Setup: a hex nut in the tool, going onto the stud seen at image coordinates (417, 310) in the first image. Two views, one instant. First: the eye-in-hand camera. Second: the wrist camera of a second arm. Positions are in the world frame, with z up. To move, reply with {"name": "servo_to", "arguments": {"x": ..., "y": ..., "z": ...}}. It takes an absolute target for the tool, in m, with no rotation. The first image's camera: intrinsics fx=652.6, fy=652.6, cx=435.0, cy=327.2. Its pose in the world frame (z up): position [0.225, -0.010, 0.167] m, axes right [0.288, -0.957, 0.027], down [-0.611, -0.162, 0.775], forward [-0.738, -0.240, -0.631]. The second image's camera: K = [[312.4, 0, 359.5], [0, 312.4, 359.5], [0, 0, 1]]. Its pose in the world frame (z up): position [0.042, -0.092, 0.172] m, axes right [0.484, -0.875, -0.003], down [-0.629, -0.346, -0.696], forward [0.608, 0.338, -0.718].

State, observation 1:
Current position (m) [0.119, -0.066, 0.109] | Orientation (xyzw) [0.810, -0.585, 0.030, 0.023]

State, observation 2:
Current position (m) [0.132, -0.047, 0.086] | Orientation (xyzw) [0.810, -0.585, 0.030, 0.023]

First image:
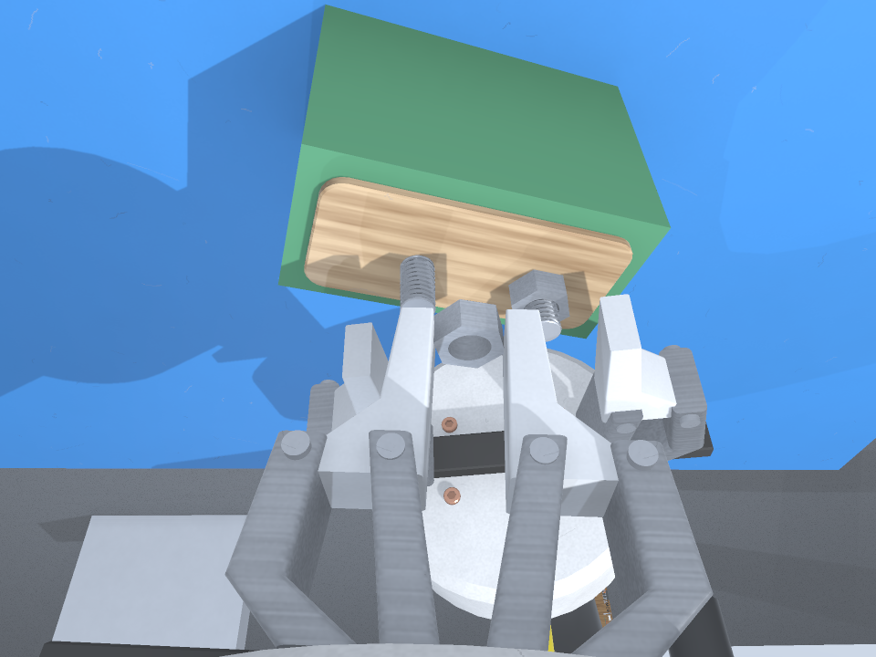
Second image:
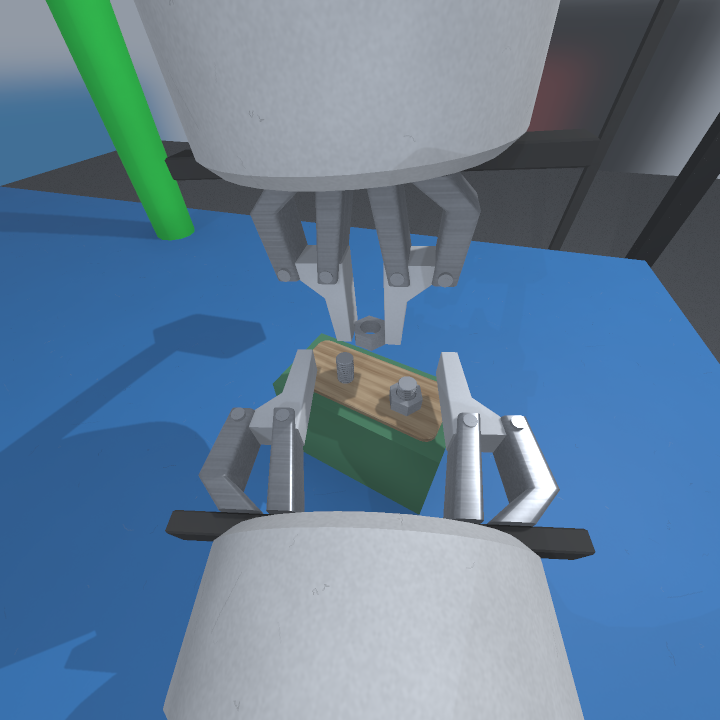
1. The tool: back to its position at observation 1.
{"name": "servo_to", "arguments": {"x": 0.119, "y": -0.066, "z": 0.109}}
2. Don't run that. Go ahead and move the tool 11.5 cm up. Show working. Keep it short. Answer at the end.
Now at [0.132, -0.047, 0.086]
Move by [0.000, 0.000, 0.115]
x: 0.132 + 0.000 = 0.132
y: -0.047 + 0.000 = -0.047
z: 0.086 + 0.115 = 0.201
Final answer: {"name": "servo_to", "arguments": {"x": 0.132, "y": -0.047, "z": 0.201}}
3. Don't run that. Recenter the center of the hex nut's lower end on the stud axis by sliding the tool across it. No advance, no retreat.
{"name": "servo_to", "arguments": {"x": 0.124, "y": -0.039, "z": 0.086}}
